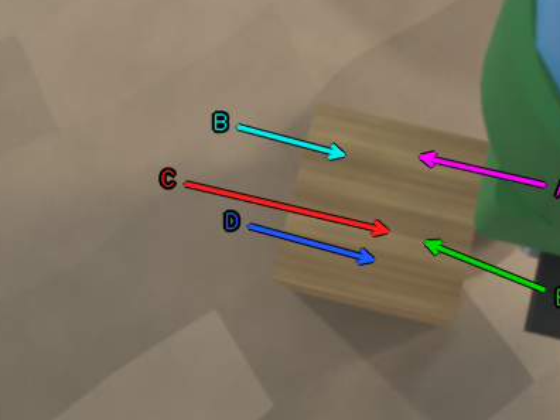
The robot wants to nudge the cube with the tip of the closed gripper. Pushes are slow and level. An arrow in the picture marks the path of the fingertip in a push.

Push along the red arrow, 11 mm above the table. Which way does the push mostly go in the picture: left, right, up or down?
right

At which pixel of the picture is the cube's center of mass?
(383, 223)

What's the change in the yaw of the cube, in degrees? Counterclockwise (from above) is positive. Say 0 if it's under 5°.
0
